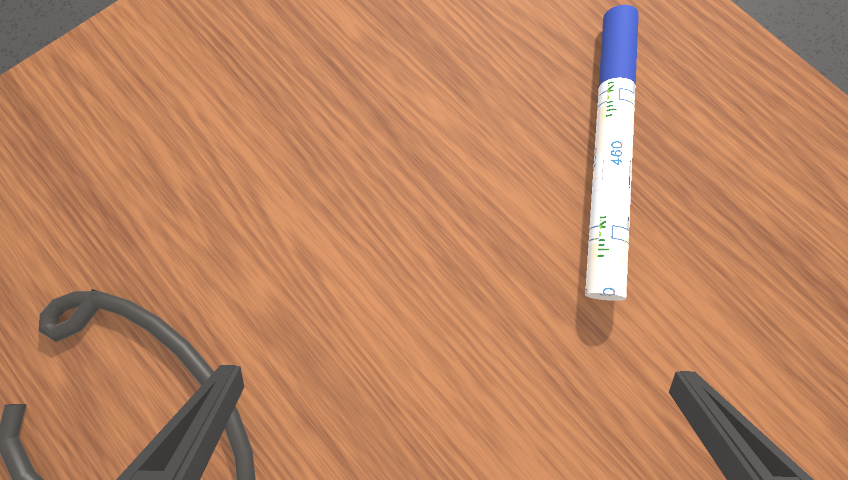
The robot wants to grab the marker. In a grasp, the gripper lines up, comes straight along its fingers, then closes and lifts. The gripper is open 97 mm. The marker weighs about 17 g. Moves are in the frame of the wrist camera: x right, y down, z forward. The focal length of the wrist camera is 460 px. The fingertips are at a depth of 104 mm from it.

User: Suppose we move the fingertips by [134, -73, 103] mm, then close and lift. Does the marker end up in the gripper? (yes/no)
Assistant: no
